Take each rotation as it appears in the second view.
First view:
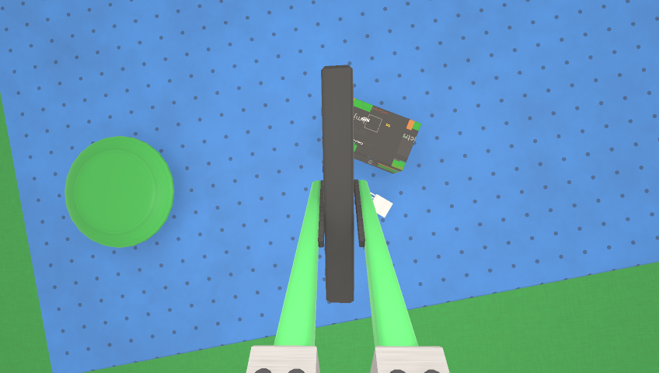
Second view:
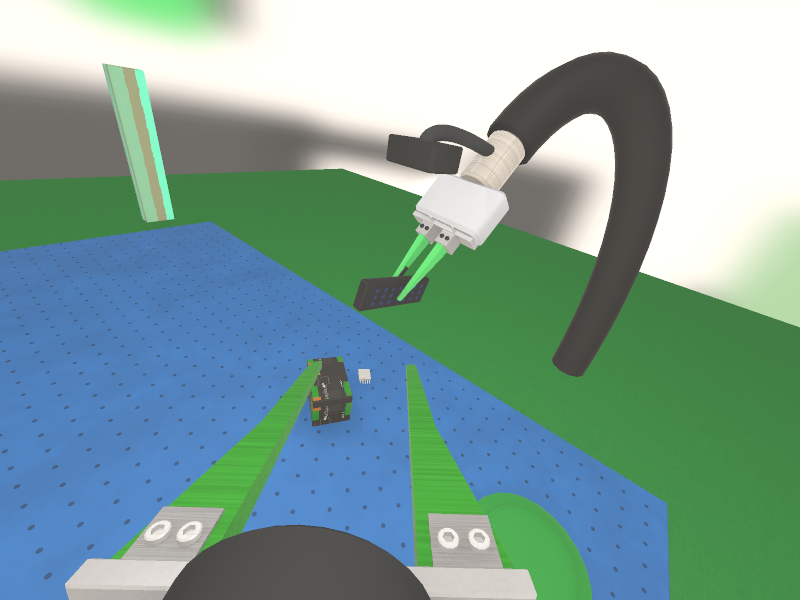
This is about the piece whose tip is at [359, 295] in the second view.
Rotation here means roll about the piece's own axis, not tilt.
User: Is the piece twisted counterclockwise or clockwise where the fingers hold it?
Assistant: clockwise

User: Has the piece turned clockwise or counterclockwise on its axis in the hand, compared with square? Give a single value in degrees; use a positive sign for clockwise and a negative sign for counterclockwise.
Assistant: 4

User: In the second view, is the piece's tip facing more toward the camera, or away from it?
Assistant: toward
